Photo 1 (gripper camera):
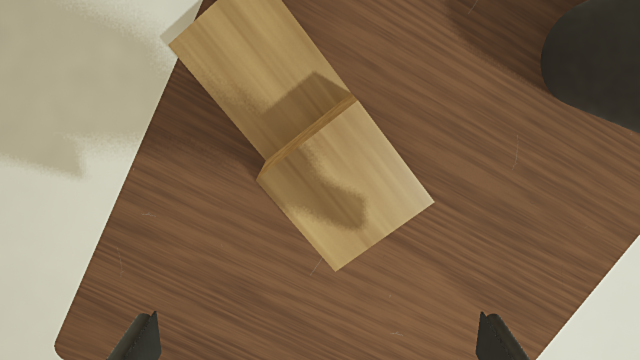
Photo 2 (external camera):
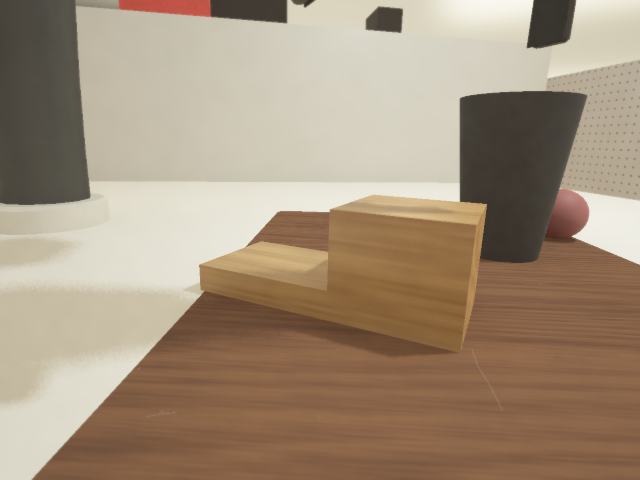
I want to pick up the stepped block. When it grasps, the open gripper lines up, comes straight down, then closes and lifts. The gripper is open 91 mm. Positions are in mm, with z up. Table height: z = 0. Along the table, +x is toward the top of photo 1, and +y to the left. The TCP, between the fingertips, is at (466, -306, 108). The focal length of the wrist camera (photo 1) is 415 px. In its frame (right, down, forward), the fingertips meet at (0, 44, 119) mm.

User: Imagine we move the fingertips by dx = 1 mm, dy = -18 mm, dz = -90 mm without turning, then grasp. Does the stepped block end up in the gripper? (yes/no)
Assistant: no
